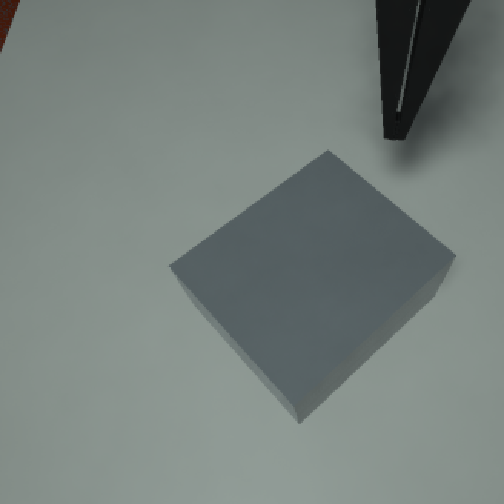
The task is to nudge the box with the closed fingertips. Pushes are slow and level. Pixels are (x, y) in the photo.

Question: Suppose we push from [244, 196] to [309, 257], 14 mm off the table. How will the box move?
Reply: It slides, and turns clockwise by about 15° (seen from above).
